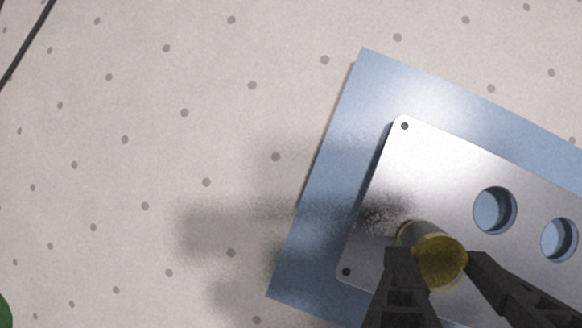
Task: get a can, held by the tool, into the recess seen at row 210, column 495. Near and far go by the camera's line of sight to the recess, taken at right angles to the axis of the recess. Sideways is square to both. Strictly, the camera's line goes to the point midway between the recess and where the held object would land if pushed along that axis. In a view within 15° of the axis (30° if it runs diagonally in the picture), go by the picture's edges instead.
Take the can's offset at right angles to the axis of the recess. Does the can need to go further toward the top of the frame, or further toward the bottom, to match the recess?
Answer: Further toward the top
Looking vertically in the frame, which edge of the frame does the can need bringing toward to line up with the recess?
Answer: The top edge
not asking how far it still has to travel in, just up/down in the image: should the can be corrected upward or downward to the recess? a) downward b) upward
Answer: b
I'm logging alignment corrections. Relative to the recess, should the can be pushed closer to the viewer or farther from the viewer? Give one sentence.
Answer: It should be pushed farther from the viewer.
